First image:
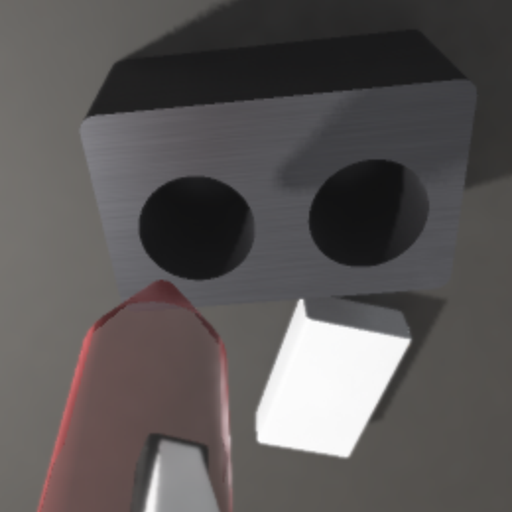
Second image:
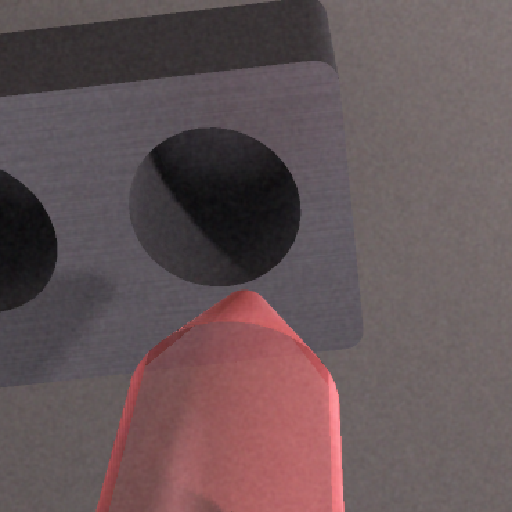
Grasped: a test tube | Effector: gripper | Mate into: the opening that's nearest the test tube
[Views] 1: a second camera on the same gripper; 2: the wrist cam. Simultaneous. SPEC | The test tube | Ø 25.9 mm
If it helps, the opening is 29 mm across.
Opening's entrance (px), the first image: (196, 231)
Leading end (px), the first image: (162, 293)
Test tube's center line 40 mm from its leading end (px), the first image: (147, 428)
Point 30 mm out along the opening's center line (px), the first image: (190, 300)
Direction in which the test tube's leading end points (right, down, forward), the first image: [-0.02, -0.59, 0.81]
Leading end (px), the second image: (245, 309)
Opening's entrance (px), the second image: (215, 211)
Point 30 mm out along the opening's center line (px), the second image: (203, 297)
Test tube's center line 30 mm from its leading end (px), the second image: (230, 445)
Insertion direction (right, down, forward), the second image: [-0.05, -0.56, 0.83]
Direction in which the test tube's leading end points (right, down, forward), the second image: [-0.02, -0.59, 0.81]
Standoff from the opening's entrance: 30.3 mm
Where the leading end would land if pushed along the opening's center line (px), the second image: (250, 220)
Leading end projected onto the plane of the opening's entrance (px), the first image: (172, 224)
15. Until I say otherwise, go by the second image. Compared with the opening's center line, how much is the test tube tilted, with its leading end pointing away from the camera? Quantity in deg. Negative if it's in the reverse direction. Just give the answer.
-2
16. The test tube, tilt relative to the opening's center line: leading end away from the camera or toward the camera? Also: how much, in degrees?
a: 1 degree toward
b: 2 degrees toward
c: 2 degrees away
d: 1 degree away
b
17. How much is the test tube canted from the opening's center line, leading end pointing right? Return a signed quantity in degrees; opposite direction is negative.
1
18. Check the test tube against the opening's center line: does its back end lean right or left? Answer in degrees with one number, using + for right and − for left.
-1
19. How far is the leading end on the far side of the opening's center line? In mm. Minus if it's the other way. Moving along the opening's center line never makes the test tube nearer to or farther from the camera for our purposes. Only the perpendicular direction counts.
1.0
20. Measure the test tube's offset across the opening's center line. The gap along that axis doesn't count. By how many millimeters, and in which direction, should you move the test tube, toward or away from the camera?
1.0 mm toward the camera
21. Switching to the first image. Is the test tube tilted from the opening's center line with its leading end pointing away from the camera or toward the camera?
Away
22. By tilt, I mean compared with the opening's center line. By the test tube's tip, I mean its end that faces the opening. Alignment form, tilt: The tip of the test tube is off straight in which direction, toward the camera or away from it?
The tip is off straight by 2° away from the camera.
